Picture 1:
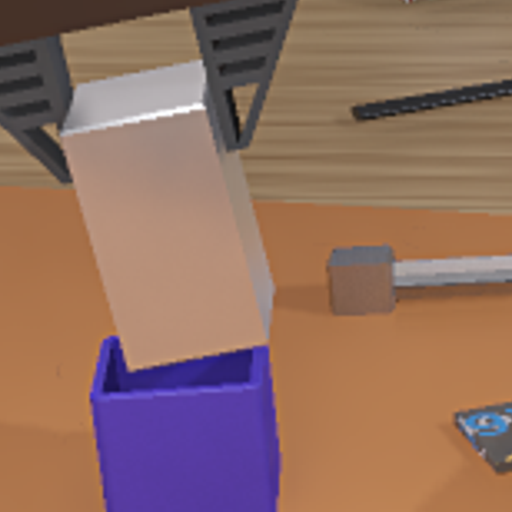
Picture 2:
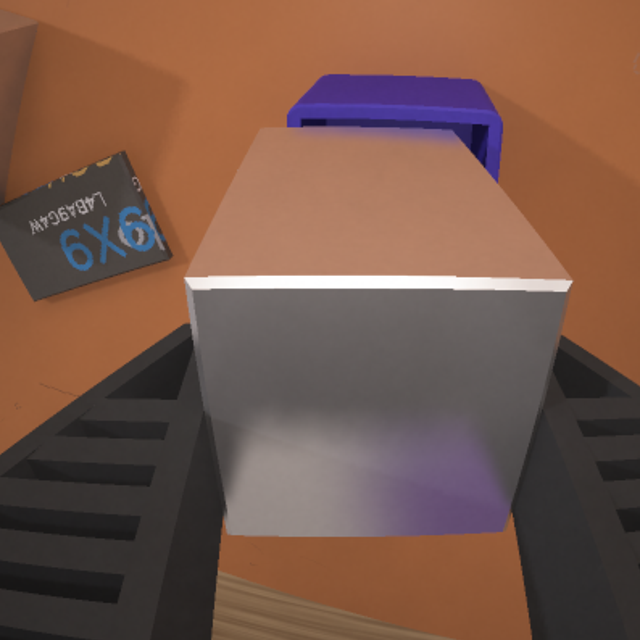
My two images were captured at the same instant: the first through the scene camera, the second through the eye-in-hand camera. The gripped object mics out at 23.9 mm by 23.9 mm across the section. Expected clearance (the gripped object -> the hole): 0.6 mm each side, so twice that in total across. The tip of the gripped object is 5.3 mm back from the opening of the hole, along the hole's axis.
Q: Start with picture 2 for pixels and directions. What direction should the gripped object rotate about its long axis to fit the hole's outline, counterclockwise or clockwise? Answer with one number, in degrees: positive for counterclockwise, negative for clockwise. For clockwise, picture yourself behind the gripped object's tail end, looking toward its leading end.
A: 1
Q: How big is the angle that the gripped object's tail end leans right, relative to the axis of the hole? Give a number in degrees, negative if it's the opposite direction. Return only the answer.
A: 7
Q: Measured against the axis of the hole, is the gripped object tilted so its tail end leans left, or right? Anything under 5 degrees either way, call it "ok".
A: Right
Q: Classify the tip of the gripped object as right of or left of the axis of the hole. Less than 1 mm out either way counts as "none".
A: Left
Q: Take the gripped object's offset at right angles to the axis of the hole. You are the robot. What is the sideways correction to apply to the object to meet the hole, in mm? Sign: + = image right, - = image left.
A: +5 mm
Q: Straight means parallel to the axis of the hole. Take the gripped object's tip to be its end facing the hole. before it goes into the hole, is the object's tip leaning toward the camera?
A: no
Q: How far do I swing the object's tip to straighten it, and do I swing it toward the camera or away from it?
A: 3°, toward the camera
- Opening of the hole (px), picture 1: [179, 360]
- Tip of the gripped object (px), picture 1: [203, 331]
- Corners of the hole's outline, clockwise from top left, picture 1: [112, 339], [255, 328], [249, 382], [100, 393]
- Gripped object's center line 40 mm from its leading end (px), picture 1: [143, 112]
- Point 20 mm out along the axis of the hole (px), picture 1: [166, 250]
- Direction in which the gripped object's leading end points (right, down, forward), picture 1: [0.19, 0.86, 0.48]
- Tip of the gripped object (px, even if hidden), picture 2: [355, 213]
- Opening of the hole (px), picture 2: [392, 205]
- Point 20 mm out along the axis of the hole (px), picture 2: [384, 272]
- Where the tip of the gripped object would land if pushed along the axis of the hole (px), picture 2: [359, 199]
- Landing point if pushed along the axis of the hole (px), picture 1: [207, 360]
